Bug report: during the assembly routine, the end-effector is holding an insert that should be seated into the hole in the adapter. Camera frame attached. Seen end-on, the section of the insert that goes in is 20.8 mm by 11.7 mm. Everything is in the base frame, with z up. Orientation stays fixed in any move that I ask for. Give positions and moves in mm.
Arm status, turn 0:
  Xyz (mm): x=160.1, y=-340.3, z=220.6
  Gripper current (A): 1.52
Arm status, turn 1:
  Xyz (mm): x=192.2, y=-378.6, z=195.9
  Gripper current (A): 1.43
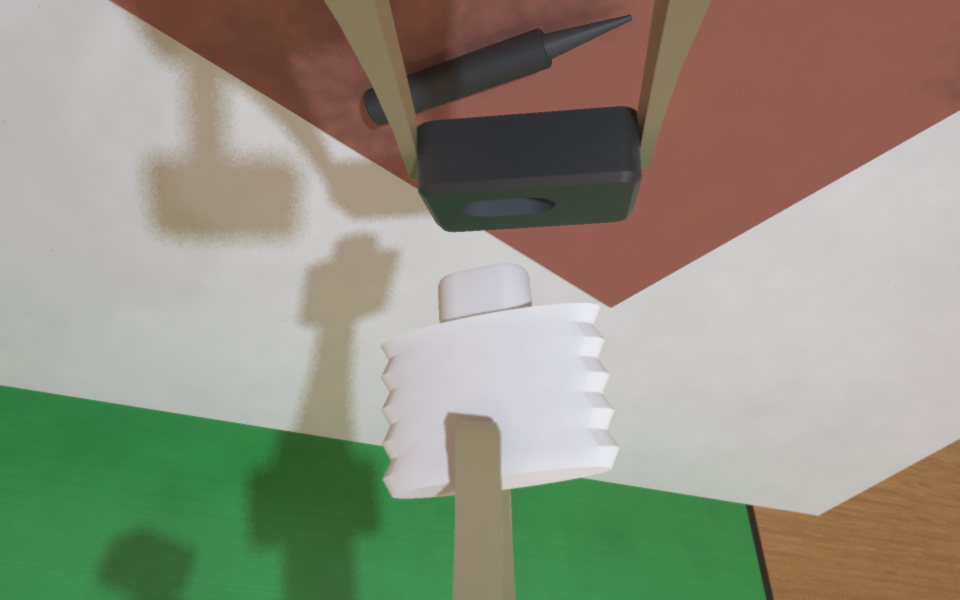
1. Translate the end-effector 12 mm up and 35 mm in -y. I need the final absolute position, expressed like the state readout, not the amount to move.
x=192.2, y=-413.6, z=207.9

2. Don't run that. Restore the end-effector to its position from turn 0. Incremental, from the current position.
x=-32.1, y=38.3, z=24.7

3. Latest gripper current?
1.43 A
